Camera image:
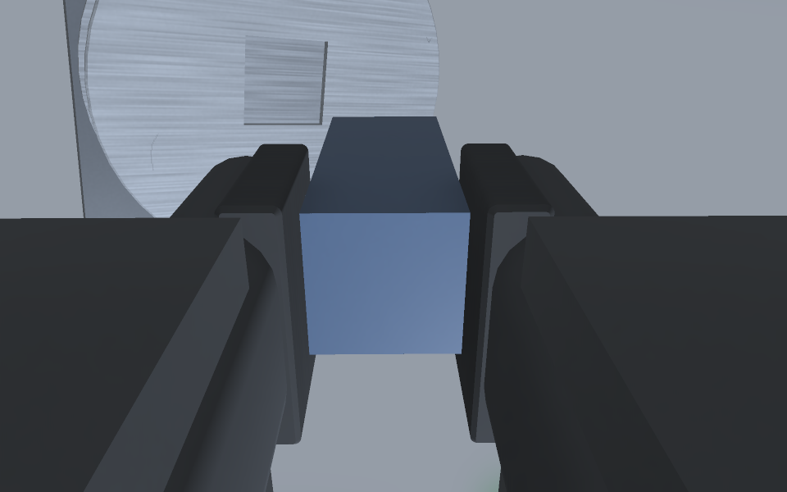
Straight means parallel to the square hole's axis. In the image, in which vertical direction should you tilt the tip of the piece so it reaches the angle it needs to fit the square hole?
Down
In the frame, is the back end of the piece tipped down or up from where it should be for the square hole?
down
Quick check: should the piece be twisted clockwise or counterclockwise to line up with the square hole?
clockwise
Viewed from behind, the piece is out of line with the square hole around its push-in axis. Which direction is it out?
Counterclockwise
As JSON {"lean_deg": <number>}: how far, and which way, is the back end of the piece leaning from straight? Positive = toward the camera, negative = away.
{"lean_deg": 26}
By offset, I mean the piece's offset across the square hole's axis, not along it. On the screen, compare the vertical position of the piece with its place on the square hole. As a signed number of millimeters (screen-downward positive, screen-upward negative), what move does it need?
-5.2 mm
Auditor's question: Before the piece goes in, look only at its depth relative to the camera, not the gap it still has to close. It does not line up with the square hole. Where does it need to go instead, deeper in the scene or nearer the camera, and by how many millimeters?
Nearer the camera, 2.5 mm
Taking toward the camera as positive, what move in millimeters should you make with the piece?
2.5 mm
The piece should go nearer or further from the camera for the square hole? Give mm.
Nearer, 2.5 mm.
